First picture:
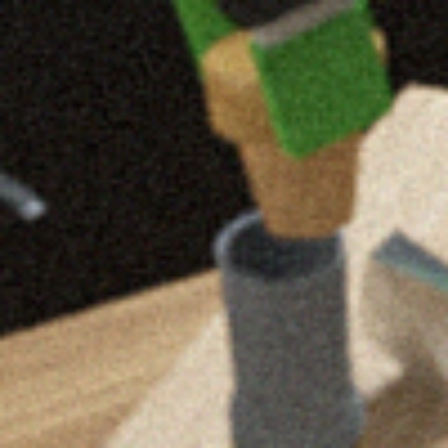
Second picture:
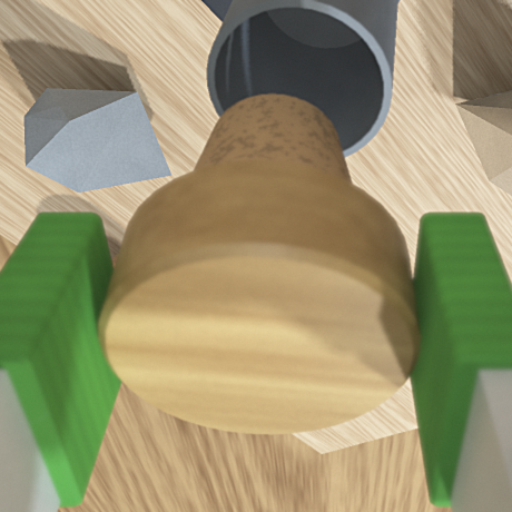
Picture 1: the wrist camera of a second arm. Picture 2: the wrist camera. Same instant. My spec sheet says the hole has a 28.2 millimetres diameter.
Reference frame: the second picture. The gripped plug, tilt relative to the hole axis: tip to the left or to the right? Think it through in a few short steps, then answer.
Tip at (275, 150)
30 mm back along its center line: (265, 289)
If it were straight, that would be at (239, 288)
The difference has a component of 25.7 px to the right
At about 7.58 px/mm, that's 25.7 / 7.58 = 3.4 mm
Its back end leans asin(3.4 / 30) = 7° that way, so its tip points to the left
Answer: left
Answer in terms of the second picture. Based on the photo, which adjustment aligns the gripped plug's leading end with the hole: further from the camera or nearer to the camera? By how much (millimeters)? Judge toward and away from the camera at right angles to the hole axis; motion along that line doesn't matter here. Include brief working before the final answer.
The second picture: tip at (275, 150), hole at (298, 90)
The first picture: tip at (310, 215), hole at (282, 245)
Let g be the gap along the axis, d the offset away from the second picture's camera, and s the offset to the right in the second picture
s ≈ -1.2 mm
In the second picture it looks 10.2 mm out along the axis: 0.54 g + 0.84 d + 0.01 s = 10.2
In the first picture it looks 6.4 mm out along the axis: 0.81 g + 0.07 d + 0.58 s = 6.4
Solving: g = 8.2 mm, d = 6.9 mm
Answer: nearer, 6.9 mm
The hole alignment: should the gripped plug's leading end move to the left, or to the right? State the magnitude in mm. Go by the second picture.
right, 1.2 mm
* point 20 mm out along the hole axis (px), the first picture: (276, 174)
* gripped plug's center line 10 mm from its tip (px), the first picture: (305, 177)
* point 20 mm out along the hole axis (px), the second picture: (279, 166)
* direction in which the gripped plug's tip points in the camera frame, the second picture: [0.00, -0.74, 0.68]
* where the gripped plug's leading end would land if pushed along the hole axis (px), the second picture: (283, 122)
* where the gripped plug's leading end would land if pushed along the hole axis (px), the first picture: (311, 244)
